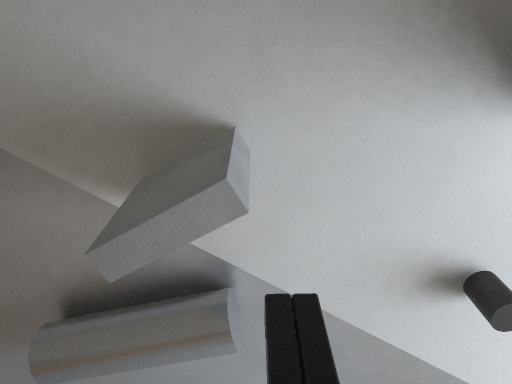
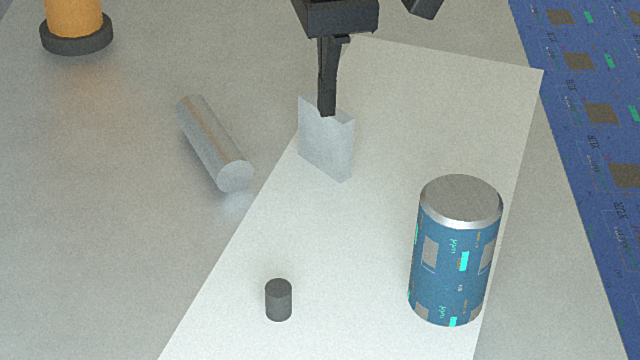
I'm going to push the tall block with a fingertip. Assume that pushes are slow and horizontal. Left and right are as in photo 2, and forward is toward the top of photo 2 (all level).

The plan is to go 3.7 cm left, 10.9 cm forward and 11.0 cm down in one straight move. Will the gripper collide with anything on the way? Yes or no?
Yes
